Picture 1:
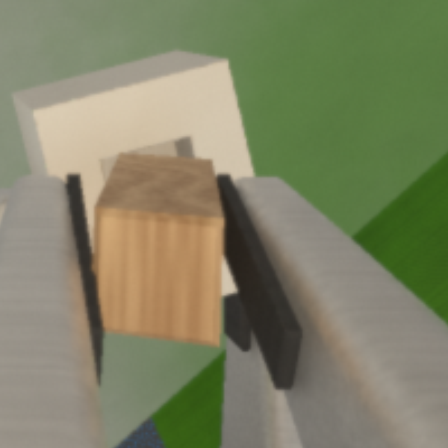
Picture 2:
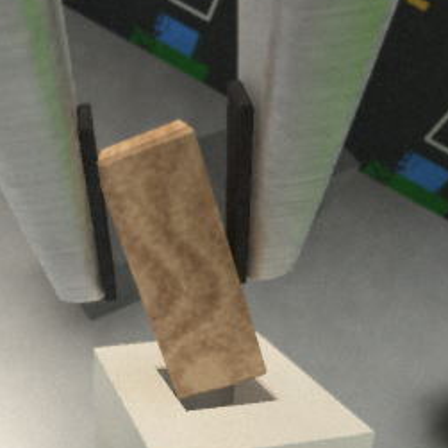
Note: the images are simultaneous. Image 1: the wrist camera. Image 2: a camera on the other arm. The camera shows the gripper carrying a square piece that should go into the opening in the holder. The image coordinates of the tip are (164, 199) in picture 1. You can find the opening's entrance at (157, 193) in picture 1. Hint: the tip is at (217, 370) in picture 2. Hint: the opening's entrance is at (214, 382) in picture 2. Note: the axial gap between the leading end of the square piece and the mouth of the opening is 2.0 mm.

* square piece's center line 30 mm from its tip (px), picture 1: (155, 274)
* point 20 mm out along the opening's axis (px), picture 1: (219, 240)
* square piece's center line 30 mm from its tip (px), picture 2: (143, 148)
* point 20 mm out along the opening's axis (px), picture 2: (225, 234)
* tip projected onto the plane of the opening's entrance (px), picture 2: (216, 383)
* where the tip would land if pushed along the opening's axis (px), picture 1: (159, 195)
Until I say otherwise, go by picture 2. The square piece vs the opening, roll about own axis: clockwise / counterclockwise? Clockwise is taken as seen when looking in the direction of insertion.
clockwise
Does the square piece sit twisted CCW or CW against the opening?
It sits twisted 15° CW.
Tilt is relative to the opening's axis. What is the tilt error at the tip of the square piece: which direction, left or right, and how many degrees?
Right, 20°
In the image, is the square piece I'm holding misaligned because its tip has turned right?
Yes
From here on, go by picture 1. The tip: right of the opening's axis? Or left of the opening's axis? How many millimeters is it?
right, 0.3 mm
